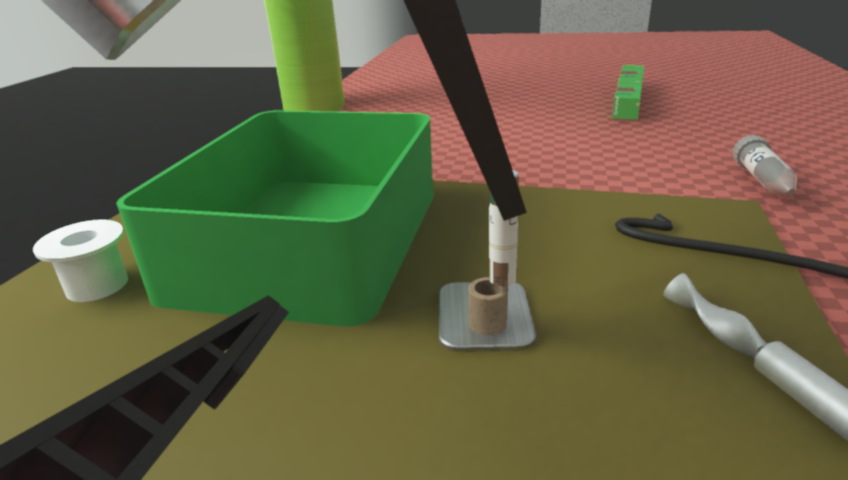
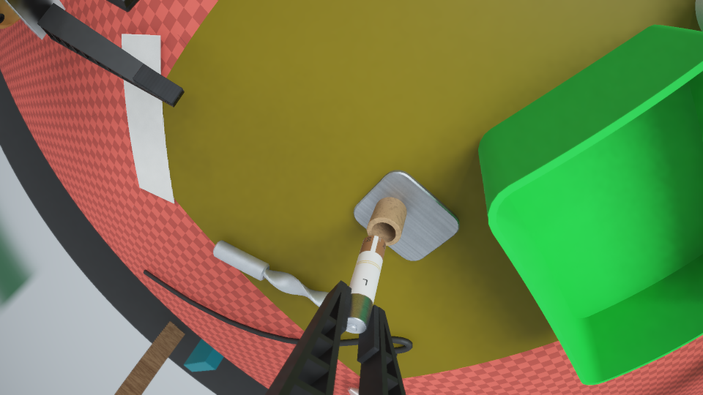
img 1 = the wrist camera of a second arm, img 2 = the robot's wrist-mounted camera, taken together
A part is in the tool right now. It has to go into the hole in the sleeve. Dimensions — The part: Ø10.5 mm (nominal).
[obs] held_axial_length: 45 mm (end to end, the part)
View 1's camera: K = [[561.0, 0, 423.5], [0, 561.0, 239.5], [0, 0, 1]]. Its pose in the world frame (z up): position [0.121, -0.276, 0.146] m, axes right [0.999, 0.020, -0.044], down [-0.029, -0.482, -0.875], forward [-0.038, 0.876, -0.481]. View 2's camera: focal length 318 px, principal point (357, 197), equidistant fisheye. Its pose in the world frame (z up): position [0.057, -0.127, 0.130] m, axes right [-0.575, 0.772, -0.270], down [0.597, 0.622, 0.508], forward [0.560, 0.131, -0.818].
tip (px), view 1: (502, 280)
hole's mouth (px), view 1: (488, 287)
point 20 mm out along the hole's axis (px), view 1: (488, 243)
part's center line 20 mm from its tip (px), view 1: (503, 233)
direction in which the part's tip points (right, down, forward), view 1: [0.04, 0.91, 0.42]
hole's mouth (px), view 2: (383, 232)
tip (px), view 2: (374, 243)
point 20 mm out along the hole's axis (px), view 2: (373, 262)
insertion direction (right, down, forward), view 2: [0.27, -0.51, 0.82]
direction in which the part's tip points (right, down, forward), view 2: [0.21, -0.55, 0.81]
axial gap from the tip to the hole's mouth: 3.2 mm
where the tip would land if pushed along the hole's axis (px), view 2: (376, 239)
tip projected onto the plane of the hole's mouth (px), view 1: (502, 287)
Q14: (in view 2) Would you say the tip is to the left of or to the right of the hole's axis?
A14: left
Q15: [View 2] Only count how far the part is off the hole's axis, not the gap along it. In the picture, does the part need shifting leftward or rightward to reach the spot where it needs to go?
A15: It needs shifting rightward.
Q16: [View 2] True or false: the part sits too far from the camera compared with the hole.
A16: True
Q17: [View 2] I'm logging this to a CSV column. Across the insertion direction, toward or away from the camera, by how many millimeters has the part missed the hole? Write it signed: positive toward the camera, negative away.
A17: -5.2
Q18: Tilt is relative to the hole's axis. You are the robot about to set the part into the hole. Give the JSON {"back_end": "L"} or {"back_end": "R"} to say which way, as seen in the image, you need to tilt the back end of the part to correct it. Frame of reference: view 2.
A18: {"back_end": "L"}
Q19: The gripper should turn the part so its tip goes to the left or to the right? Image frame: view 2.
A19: So the tip goes to the right.
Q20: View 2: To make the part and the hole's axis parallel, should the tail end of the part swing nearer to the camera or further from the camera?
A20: nearer
